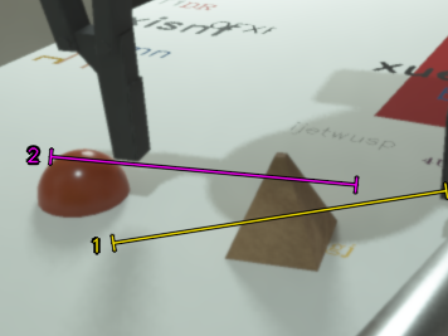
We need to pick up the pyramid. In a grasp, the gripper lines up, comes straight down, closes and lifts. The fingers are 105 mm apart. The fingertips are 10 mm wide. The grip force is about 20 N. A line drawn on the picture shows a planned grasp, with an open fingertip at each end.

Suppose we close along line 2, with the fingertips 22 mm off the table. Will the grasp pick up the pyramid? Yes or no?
Yes
